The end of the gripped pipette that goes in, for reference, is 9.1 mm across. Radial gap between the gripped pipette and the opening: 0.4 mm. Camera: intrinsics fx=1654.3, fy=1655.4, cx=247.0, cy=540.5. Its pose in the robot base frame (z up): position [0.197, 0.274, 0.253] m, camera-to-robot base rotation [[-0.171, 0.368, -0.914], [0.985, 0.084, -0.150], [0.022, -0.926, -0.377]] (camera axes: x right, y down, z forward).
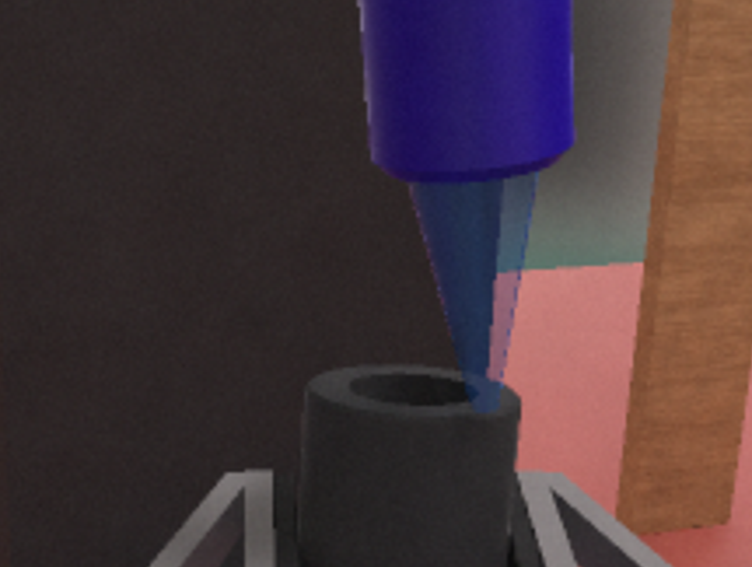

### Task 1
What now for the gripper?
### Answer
Swing the gripped pipette's rear end 7 degrees right and 6 degrees away from the camera, pivoting on its tip. Move the gripped pipette 5.3 mm left and 6.5 mm away from the camera. Then slide it straight in.
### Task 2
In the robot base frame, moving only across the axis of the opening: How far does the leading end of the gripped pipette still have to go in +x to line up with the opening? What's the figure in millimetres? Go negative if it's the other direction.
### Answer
-6.3
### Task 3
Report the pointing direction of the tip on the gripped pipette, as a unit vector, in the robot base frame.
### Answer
[-0.06, 0.12, -0.99]
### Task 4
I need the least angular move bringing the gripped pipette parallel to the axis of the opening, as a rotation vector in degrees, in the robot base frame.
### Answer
[-7, -6, 0]
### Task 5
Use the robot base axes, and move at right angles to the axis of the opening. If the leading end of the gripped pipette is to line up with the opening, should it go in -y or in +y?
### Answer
-y
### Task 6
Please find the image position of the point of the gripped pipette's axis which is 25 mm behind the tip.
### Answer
[466, 46]
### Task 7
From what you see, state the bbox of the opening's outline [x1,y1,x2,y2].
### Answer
[347, 373, 478, 405]
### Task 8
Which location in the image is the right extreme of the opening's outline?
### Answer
[478, 393]
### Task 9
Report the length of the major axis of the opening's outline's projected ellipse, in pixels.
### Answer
131 px
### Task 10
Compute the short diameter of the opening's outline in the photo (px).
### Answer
31 px
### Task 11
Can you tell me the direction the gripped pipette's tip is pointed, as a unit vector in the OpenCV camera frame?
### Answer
[0.10, 0.91, 0.41]
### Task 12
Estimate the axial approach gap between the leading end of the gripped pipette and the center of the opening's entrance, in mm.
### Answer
0.5 mm
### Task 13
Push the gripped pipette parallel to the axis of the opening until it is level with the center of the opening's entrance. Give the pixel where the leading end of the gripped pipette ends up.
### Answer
[483, 415]
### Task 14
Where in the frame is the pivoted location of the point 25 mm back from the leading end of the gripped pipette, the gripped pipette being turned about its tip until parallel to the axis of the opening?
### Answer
[515, 42]
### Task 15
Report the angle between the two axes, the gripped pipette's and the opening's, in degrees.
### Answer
9 degrees
